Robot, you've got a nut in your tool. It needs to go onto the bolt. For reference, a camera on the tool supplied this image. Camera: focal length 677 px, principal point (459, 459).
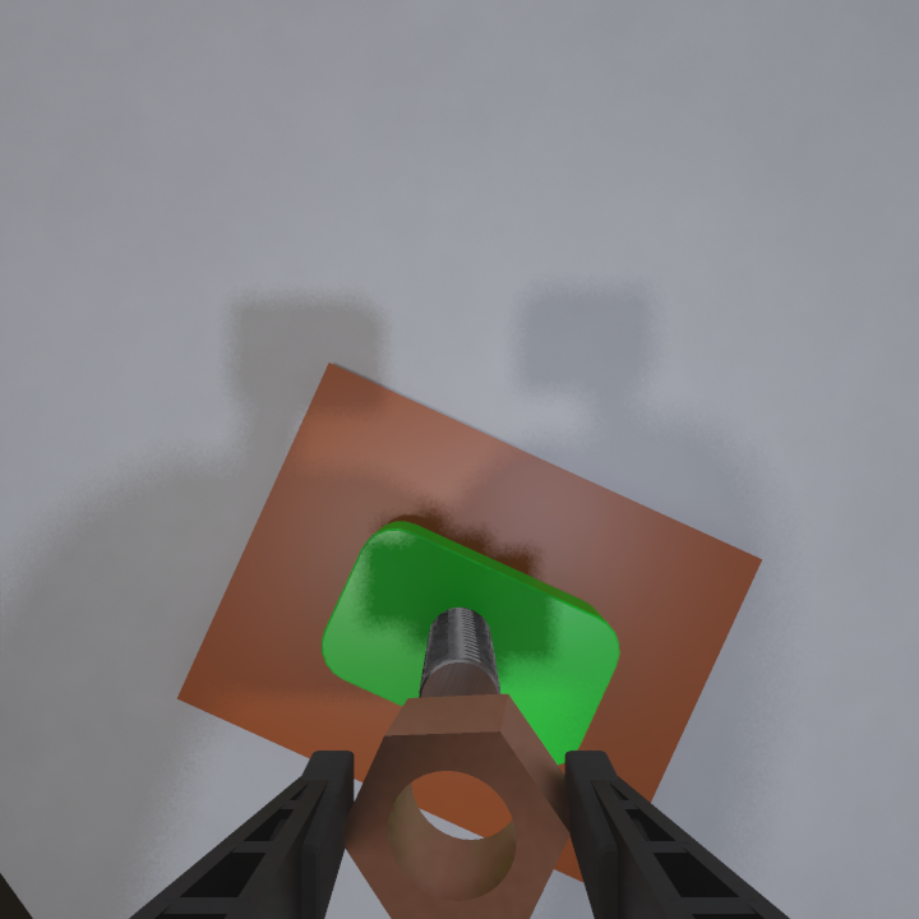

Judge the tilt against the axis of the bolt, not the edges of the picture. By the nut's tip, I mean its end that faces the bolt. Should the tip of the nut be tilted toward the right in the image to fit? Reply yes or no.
no
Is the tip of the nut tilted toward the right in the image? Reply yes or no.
yes
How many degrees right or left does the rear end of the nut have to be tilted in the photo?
9° right.
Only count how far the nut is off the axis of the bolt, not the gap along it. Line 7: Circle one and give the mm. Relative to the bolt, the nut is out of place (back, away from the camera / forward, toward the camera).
Back, away from the camera, 2 mm
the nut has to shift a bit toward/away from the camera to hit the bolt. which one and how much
toward, 2 mm
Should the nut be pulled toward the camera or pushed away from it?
pulled
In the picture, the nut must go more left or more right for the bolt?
More left
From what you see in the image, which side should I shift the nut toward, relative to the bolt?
The left
